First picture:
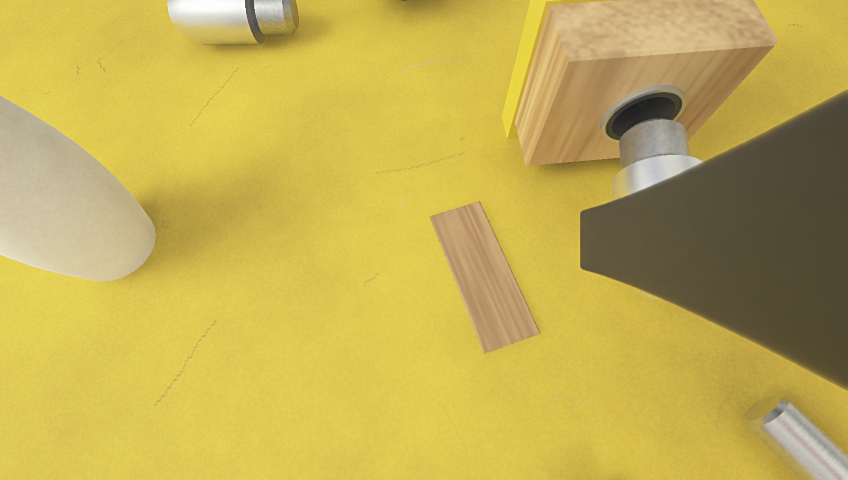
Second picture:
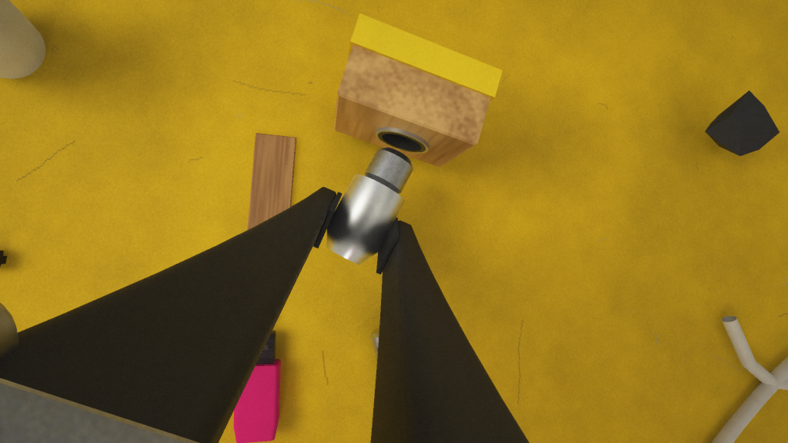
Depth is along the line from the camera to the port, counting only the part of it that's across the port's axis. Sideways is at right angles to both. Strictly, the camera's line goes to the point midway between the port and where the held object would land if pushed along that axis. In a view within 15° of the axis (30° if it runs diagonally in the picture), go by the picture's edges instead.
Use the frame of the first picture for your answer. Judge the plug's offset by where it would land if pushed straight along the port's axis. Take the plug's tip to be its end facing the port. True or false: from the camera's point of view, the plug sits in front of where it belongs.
True

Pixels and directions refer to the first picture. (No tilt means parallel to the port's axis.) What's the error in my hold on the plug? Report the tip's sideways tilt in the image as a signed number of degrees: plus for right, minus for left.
9°

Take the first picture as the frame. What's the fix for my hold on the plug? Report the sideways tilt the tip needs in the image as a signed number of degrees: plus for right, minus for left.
-9°

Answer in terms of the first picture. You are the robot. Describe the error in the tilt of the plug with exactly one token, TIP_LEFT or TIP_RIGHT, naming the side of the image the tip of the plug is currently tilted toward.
TIP_RIGHT
